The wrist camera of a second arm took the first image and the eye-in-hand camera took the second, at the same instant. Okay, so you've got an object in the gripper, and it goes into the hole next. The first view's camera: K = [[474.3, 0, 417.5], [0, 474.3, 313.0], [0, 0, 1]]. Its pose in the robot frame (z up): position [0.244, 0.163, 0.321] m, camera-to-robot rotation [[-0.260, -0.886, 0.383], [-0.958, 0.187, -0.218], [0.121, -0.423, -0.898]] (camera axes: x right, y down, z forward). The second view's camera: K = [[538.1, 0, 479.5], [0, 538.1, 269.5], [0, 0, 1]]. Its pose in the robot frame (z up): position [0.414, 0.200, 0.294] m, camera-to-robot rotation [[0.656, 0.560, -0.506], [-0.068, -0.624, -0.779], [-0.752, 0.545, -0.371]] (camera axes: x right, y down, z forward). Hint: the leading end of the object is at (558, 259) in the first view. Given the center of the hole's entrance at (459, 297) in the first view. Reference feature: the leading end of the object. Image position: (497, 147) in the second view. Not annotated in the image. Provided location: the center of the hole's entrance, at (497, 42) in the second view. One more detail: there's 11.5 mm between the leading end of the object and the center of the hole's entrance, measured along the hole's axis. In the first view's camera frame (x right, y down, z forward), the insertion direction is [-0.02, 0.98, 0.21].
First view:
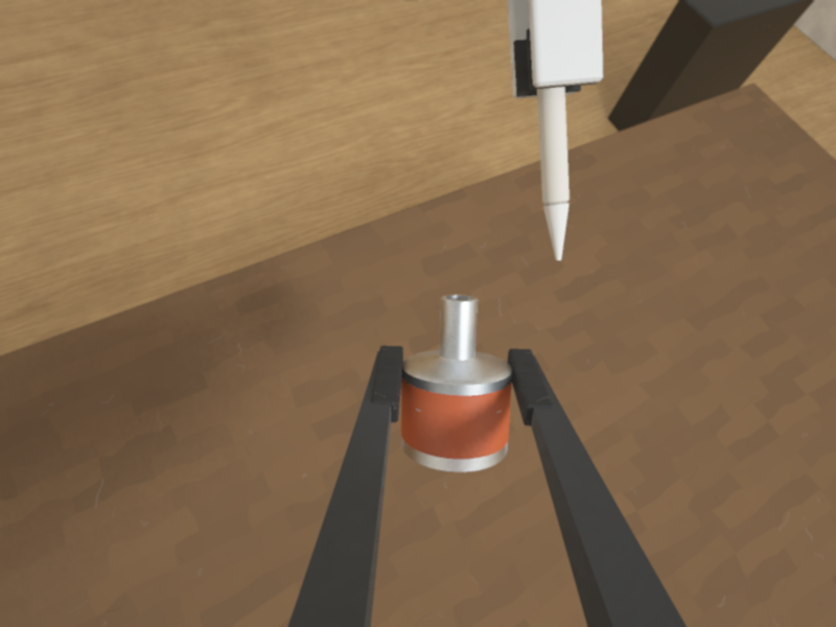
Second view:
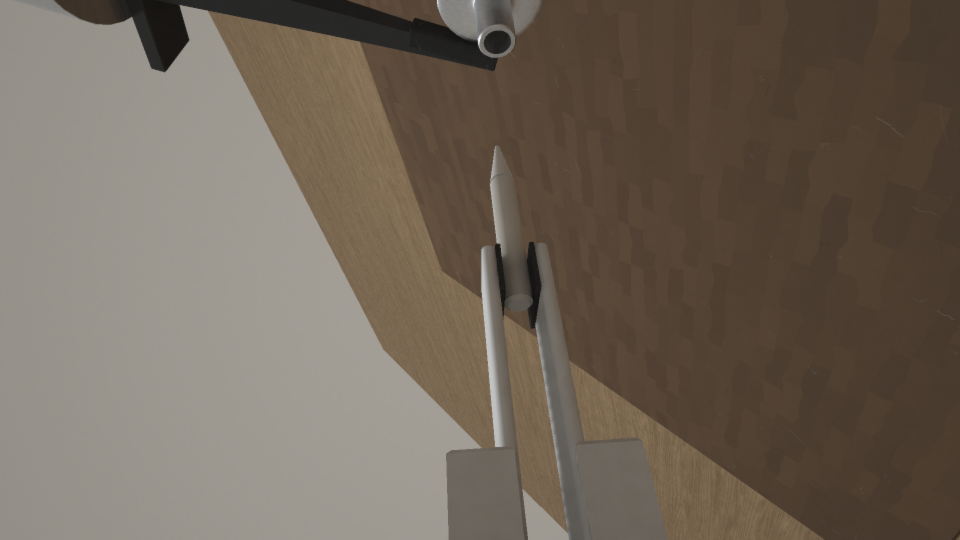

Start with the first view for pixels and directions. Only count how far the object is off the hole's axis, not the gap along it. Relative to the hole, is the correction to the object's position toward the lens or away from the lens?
Toward the lens
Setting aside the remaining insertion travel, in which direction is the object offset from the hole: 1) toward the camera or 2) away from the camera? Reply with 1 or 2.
2
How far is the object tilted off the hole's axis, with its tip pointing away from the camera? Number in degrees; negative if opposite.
3
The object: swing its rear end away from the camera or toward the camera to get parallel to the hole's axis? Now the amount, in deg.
3° away
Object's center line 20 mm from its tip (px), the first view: (555, 194)
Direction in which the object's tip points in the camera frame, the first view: [0.11, 0.97, 0.23]
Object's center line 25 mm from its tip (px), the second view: (504, 200)
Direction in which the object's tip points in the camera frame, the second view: [-0.07, -0.79, 0.61]
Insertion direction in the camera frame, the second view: [-0.07, -0.86, 0.50]
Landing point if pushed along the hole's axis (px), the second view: (494, 122)
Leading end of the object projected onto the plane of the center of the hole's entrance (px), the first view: (555, 296)
